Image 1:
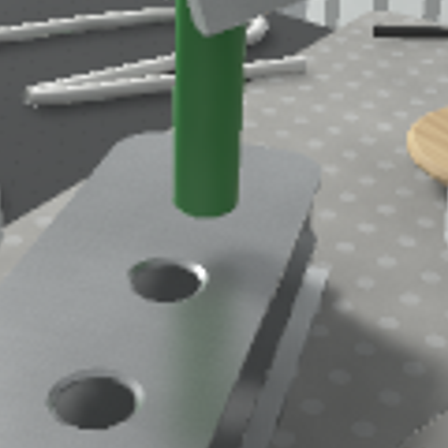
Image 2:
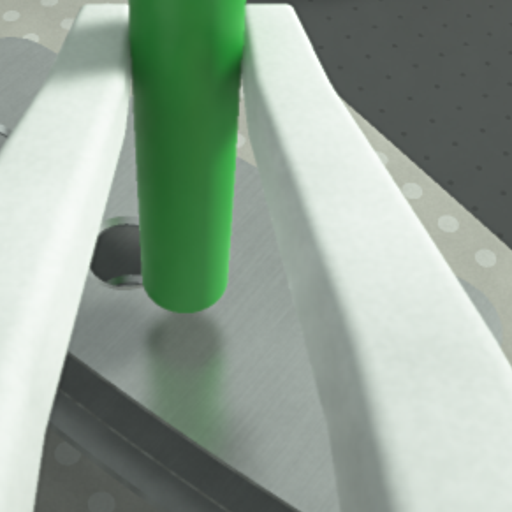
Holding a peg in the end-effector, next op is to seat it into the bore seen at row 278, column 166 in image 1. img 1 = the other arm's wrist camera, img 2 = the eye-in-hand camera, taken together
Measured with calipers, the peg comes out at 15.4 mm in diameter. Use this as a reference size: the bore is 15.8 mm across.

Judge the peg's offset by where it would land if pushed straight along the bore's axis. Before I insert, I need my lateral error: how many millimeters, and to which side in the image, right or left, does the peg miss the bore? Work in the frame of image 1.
8.8 mm, right
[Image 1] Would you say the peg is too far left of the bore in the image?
No
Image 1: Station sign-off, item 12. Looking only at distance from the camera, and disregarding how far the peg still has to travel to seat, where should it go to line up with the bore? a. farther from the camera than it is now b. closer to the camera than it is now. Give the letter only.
b
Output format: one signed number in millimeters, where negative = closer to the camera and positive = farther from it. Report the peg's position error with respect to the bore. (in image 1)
16.0
